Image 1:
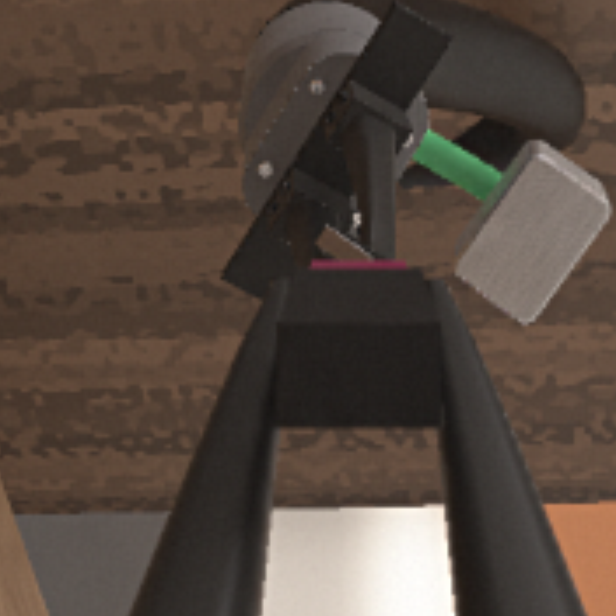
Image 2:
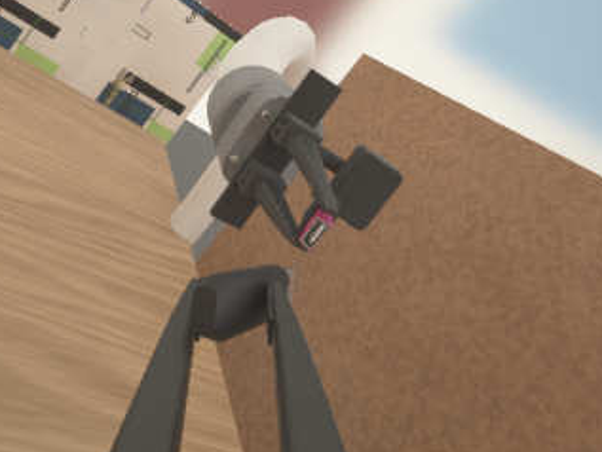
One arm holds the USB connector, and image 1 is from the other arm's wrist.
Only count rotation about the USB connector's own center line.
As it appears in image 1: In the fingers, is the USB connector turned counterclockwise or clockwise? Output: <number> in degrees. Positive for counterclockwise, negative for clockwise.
6.8
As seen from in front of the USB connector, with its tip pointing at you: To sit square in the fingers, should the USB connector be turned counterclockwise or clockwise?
Clockwise
